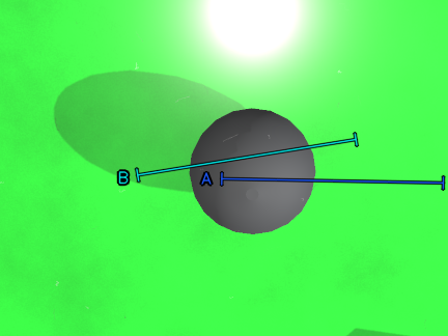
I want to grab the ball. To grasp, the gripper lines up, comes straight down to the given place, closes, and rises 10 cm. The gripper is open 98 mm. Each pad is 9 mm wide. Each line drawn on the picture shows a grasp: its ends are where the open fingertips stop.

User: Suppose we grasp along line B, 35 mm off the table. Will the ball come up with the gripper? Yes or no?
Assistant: Yes
